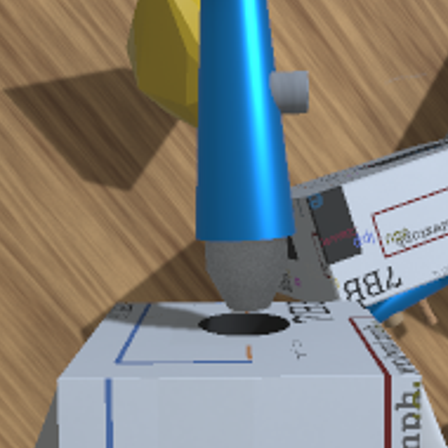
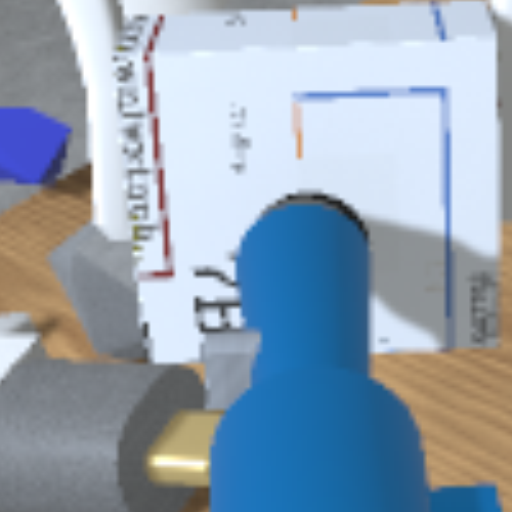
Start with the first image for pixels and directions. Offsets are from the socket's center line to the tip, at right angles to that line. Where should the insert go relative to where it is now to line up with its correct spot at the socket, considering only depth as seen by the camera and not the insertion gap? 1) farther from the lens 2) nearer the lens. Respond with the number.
1

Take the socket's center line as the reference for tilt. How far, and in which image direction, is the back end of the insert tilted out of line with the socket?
2° to the left

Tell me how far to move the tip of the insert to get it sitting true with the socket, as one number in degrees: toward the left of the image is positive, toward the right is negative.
2°

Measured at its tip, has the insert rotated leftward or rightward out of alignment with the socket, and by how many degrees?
Rightward, 2°

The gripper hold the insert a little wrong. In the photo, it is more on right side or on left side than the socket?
Right side
